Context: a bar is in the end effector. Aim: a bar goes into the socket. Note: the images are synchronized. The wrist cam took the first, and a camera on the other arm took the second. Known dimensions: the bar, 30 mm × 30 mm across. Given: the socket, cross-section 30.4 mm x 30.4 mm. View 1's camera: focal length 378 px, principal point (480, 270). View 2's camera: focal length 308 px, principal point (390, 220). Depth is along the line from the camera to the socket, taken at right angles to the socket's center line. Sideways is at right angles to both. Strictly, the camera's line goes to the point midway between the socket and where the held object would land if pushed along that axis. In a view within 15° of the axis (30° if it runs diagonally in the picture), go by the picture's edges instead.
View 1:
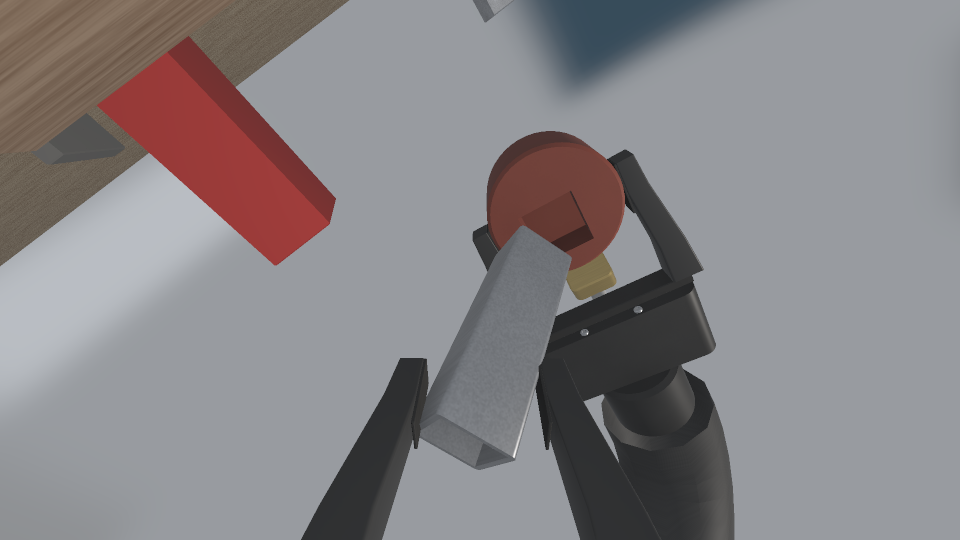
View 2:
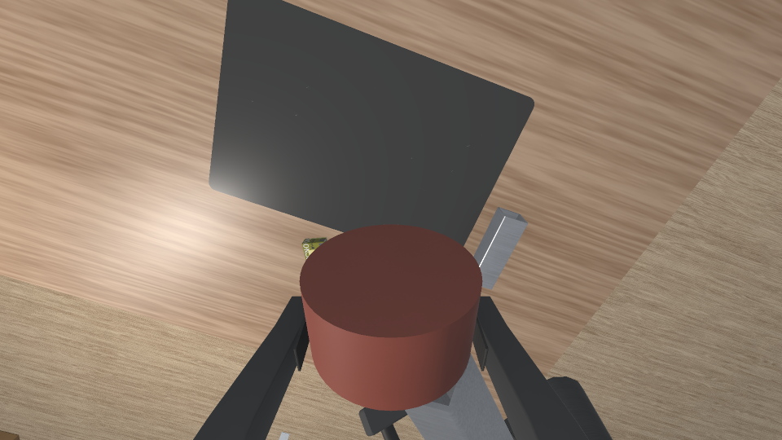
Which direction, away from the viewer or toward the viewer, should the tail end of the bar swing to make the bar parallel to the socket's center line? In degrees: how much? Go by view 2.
2° away

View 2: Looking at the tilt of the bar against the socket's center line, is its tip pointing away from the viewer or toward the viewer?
Away

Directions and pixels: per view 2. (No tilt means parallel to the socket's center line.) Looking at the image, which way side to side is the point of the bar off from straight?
Left

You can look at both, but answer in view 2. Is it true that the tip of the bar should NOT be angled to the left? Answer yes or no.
yes

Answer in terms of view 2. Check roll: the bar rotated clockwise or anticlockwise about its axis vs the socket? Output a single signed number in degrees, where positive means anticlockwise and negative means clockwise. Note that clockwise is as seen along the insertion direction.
29

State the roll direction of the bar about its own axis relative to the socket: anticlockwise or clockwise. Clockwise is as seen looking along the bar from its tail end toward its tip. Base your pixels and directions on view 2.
Anticlockwise

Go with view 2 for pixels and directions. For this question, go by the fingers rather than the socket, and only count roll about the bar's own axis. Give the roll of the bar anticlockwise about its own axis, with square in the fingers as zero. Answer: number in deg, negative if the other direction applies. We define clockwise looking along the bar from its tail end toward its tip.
-27
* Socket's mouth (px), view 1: (556, 228)
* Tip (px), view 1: (531, 258)
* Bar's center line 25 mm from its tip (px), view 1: (517, 293)
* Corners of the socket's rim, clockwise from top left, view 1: (517, 218), (571, 190), (594, 238), (543, 263)
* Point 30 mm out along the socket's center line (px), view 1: (566, 252)
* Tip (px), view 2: (433, 374)
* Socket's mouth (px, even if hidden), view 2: (397, 347)
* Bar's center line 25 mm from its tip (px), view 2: (452, 407)
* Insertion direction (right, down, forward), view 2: [0.00, -0.89, -0.46]
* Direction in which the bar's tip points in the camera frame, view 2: [-0.43, -0.83, -0.35]
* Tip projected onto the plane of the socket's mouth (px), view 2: (436, 348)
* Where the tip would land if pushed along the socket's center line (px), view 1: (528, 243)

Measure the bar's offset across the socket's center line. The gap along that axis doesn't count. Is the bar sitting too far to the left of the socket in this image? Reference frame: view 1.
Yes

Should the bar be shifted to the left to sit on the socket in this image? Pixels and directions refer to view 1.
No
